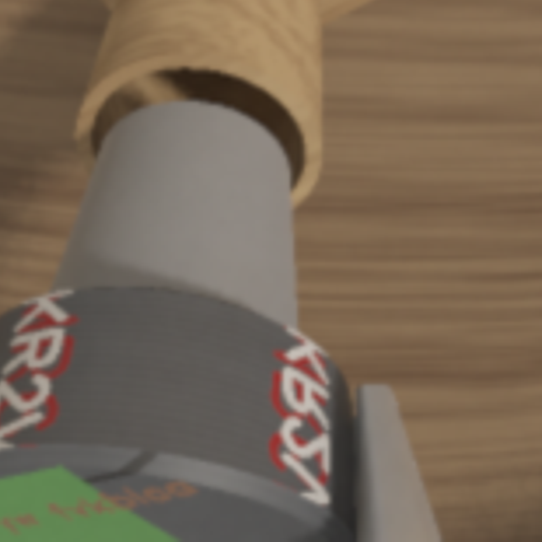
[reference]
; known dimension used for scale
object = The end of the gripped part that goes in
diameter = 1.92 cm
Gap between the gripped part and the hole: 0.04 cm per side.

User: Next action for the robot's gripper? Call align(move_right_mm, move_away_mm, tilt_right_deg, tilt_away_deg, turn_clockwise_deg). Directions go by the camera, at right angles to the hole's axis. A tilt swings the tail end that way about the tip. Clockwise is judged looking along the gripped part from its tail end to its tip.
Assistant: align(0.0, 0.2, 0, 0, 0)
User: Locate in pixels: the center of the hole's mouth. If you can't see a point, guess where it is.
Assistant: (197, 151)
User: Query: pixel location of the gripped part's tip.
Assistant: (193, 173)
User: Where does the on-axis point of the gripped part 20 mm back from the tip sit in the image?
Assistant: (168, 345)
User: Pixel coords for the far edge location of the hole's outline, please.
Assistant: (186, 223)
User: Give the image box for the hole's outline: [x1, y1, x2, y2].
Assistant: [91, 67, 306, 225]
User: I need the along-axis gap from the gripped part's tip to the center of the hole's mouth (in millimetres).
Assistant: 3.3
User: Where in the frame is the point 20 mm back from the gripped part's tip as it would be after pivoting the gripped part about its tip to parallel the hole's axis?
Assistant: (168, 344)
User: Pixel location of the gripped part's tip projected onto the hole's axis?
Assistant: (194, 175)
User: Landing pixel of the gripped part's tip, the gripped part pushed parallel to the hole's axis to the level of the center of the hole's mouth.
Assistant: (197, 150)
